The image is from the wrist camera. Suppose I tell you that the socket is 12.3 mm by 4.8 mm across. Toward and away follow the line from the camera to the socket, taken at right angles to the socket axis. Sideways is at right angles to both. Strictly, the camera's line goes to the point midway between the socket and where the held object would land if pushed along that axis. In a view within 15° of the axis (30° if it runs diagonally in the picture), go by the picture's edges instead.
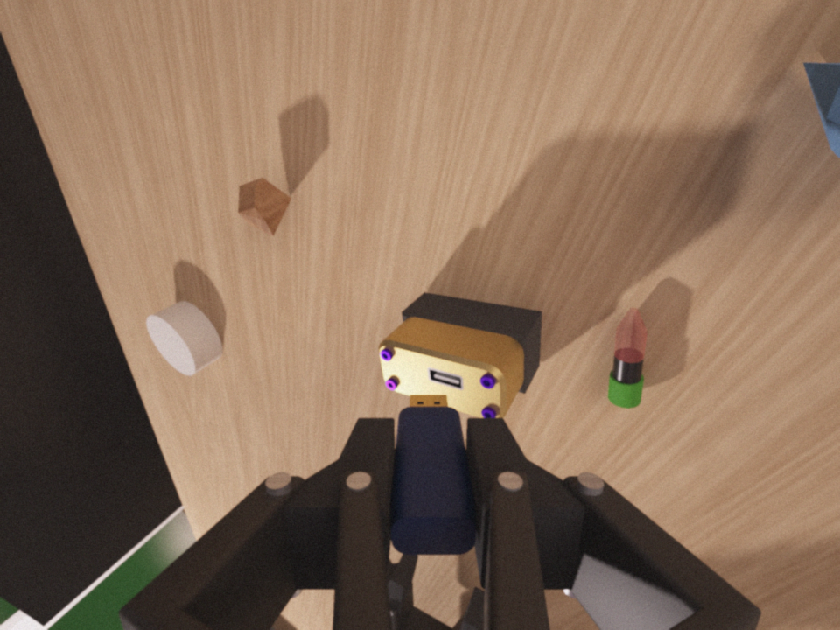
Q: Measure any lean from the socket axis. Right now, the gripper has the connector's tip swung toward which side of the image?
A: Left

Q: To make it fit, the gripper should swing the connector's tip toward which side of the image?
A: Right

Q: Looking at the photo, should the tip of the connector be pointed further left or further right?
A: It should be pointed further right.

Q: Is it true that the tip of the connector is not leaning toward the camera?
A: Yes

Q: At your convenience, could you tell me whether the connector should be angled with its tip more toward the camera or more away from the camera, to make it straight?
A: Toward
